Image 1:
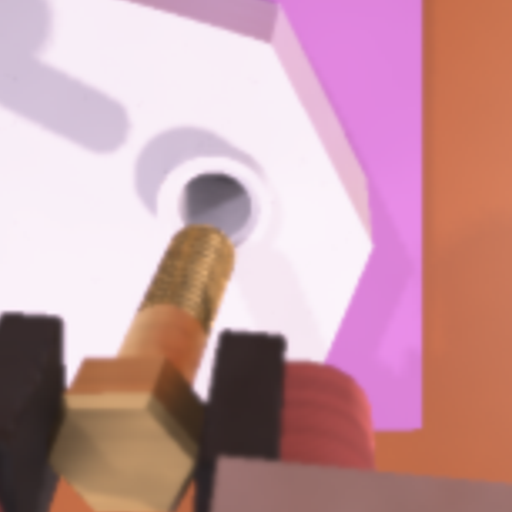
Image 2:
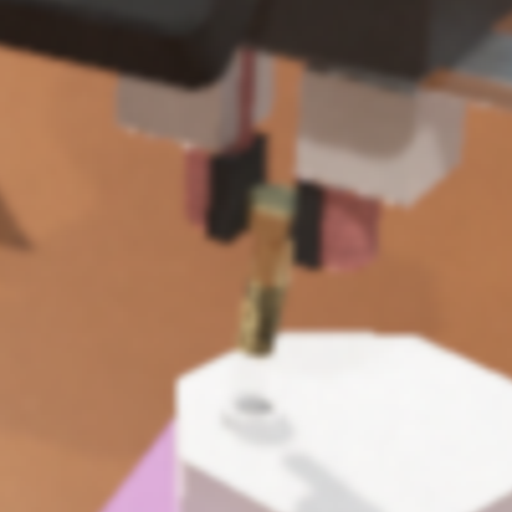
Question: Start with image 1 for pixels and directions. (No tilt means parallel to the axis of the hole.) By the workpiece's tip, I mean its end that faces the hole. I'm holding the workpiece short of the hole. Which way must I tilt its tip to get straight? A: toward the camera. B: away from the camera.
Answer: B
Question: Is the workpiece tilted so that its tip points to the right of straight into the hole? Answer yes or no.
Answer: yes
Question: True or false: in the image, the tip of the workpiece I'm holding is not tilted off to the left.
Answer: True
